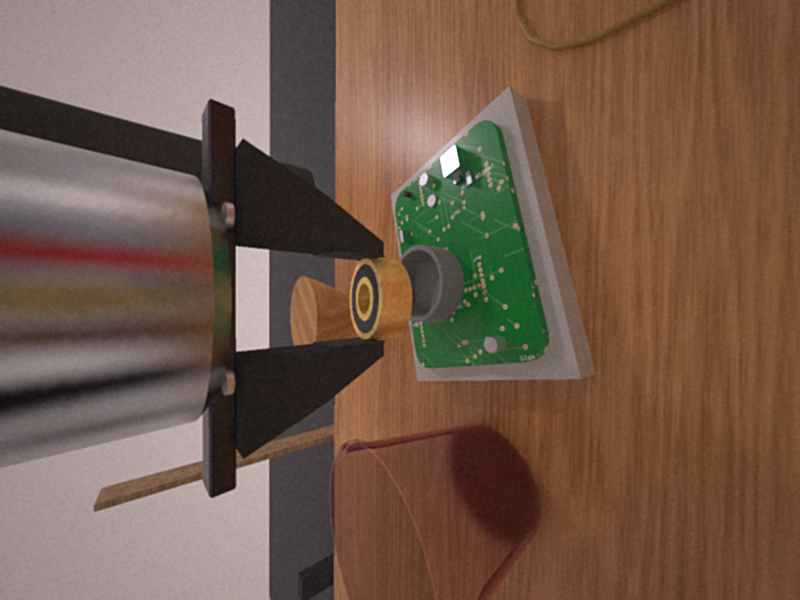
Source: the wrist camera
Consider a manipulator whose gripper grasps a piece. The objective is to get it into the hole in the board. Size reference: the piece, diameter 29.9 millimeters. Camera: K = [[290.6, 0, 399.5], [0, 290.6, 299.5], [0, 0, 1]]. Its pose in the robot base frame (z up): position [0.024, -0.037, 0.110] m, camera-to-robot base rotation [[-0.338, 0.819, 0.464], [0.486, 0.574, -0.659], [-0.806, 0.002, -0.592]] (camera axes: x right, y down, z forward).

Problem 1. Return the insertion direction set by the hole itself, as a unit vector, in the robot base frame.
[0.00, 0.00, -1.00]
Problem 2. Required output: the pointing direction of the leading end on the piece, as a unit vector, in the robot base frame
[-0.05, 0.09, -0.99]
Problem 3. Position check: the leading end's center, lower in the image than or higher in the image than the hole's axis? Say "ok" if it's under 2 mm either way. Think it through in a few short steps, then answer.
Leading end at x=391, y=299, hole at x=415, y=283
Gap along the axis ≈ 18.8 mm
Pushed straight in, it lands at x=427, y=299
Its miss has a component of 15.0 px toward the bottom of the picture
Scale that way ≈ 2.3 px/mm
Offset = 15.0 / 2.3 = 6.5 mm
Answer: Lower
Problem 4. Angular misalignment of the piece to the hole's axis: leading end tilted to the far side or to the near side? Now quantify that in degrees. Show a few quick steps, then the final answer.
Leading end at x=391, y=299
10 mm back along its center line: x=367, y=298
If it were straight, that would be at x=368, y=299
The difference has a component of 1.5 px to the far side
At about 1.38 px/mm, that's 1.5 / 1.38 = 1.1 mm
Its rear end leans asin(1.1 / 10) = 6° that way, so its leading end points to the near side
Answer: Near side, 6°
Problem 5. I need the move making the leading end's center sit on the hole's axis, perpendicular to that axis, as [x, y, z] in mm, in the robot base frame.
[-0.8, -10.8, 0.0]
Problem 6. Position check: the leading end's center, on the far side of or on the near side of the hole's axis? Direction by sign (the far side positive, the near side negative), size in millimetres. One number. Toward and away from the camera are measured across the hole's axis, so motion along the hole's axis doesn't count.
-8.6
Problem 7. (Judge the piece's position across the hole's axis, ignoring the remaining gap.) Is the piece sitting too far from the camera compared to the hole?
No
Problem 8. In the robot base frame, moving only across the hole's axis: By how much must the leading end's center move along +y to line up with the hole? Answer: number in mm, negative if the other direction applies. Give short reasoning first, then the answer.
Move toward the bottom of the picture ≈ -6.5 mm, along [0.84, 0.54, 0.00]
Move to the far side ≈ 8.6 mm, along [0.54, -0.84, 0.00]
y: -6.5 × 0.54 + 8.6 × -0.84 = -10.7 mm
Answer: -10.7
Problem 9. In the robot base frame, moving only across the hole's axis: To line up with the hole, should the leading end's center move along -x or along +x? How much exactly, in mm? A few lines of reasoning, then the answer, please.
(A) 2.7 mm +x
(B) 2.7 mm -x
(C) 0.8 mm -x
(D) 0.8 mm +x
Move toward the bottom of the picture ≈ -6.5 mm, along [0.84, 0.54, 0.00]
Move to the far side ≈ 8.6 mm, along [0.54, -0.84, 0.00]
x: -6.5 × 0.84 + 8.6 × 0.54 = -0.8 mm
Answer: C
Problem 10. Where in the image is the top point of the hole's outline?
x=416, y=250
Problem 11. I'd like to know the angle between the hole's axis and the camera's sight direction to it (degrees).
51°
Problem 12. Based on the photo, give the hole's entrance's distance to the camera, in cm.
13.0 cm
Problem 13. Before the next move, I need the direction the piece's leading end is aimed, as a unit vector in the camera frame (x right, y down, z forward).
[0.87, 0.01, 0.50]
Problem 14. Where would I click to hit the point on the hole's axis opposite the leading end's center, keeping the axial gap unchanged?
x=379, y=282
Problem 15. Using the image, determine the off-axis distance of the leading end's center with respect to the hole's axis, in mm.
10.8 mm
